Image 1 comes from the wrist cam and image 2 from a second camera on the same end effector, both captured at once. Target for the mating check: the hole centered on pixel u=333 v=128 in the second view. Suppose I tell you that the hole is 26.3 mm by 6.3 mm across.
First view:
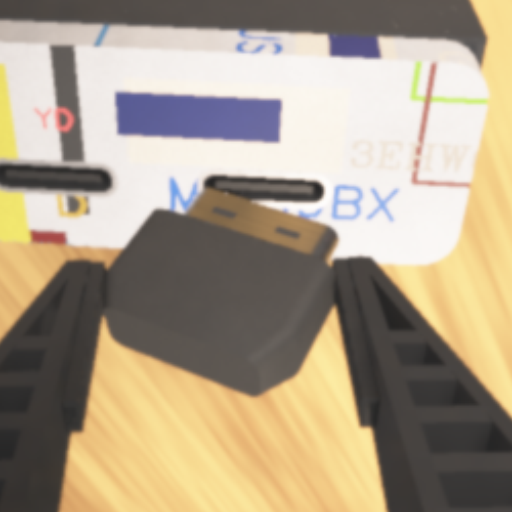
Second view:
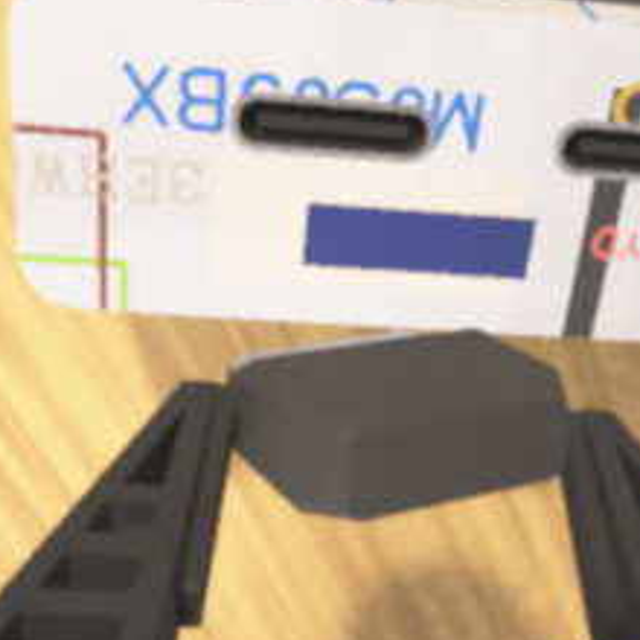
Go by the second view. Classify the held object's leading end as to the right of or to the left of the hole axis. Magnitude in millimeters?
Left, 4.5 mm
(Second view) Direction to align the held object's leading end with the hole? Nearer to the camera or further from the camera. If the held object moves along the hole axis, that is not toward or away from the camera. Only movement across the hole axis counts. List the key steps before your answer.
The second view: leading end at [327, 365], hole at [333, 128]
The first view: leading end at [267, 217], hole at [263, 189]
Let g be the gap along the axis, d the offset away from the second view's camera, and s the offset to the right in the second view
s ≈ -4.5 mm
In the second view it looks 27.3 mm out along the axis: 0.34 g + 0.94 d + 0.04 s = 27.3
In the first view it looks 4.7 mm out along the axis: 0.53 g - 0.83 d + 0.18 s = 4.7
Solving: g = 35.9 mm, d = 16.3 mm
Answer: Nearer
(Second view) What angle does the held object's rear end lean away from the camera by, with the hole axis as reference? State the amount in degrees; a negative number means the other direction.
-8
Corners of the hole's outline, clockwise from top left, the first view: [202, 173], [326, 179], [324, 204], [202, 198]
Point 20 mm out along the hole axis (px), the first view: [260, 243]
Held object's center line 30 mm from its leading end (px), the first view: [181, 350]
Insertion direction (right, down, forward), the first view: [0.07, -0.59, 0.81]
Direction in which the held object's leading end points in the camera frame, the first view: [0.45, -0.67, 0.59]
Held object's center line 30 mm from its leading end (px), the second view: [461, 456]
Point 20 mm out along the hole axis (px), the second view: [342, 183]
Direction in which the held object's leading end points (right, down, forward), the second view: [-0.50, -0.31, 0.81]
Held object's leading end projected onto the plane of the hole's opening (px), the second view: [315, 239]
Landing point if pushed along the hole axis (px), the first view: [273, 118]
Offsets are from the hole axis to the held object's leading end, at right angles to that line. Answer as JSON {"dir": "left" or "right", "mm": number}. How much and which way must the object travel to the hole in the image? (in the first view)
{"dir": "left", "mm": 1.0}
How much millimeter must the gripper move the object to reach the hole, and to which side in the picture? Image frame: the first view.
1.0 mm to the left
